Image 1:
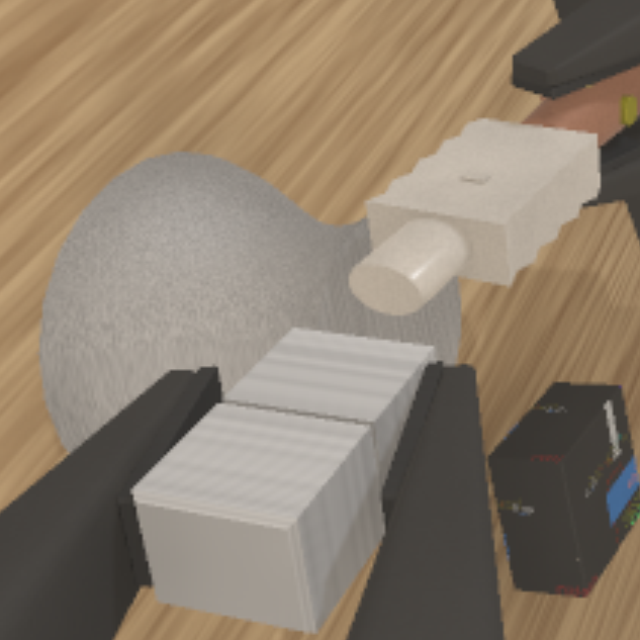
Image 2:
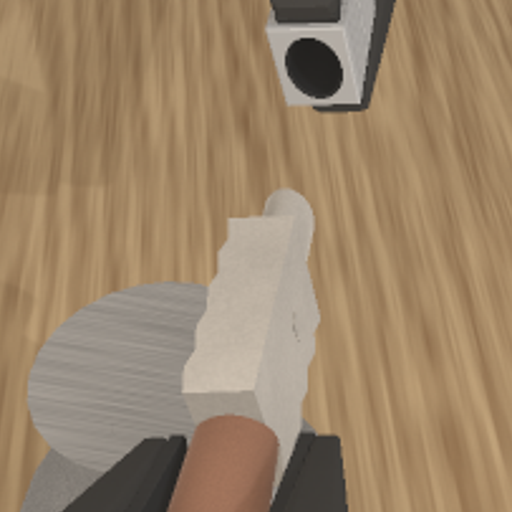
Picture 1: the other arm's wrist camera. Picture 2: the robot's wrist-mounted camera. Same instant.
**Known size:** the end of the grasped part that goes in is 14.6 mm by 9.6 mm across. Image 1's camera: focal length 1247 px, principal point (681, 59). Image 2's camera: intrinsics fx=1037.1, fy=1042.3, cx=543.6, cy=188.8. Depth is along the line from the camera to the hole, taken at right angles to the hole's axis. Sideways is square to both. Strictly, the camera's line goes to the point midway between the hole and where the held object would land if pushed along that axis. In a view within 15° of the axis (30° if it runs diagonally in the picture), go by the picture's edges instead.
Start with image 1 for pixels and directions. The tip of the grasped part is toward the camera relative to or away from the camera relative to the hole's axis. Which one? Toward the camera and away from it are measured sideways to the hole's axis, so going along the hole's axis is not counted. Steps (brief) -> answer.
Image 1: leading end at (384, 290), hole at (371, 385)
Image 2: leading end at (290, 214), hole at (314, 69)
Let g be the gap along the axis, d the offset away from image 1's camera, and s the offset to the right in image 1
s ≈ -8.0 mm
In image 1 it looks 12.5 mm out along the axis: 0.71 g - 0.7 d - 0.02 s = 12.5
In image 2 it looks 29.5 mm out along the axis: 0.67 g + 0.65 d - 0.37 s = 29.5
Solving: g = 28.6 mm, d = 11.4 mm
Final answer: away
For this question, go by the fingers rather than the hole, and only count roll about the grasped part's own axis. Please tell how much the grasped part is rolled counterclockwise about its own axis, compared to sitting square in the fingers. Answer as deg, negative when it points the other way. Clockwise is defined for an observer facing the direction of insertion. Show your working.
Across its leading end, its midline runs from (380, 265) to (387, 313)
Square in the fingers, that would run from (380, 265) to (387, 313)
So it's rolled about 0°
Final answer: 0
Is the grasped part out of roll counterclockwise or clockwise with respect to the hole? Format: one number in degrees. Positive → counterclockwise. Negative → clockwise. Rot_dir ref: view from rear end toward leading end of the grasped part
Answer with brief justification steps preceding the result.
Across its leading end, its midline runs from (380, 265) to (387, 313)
Matched to the hole, that would run from (380, 265) to (387, 313)
So it's rolled about 0°
Final answer: 0
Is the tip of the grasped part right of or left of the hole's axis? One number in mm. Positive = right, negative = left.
-8.0
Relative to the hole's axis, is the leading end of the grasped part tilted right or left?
left
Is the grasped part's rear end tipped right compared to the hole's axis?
yes
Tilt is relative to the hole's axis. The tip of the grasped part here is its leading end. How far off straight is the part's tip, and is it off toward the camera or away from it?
5°, away from the camera
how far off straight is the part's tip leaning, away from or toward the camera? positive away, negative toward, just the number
+5°
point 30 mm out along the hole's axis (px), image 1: (462, 276)
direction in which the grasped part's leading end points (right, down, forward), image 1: [-0.37, 0.35, -0.86]
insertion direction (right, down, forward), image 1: [-0.26, 0.35, -0.90]
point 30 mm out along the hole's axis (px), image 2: (292, 172)
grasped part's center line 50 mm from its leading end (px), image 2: (241, 418)
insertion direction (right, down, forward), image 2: [-0.01, -0.74, 0.68]
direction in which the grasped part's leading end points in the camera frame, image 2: [-0.02, -0.65, 0.76]
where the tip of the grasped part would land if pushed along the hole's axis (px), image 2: (310, 116)
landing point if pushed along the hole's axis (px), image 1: (288, 393)
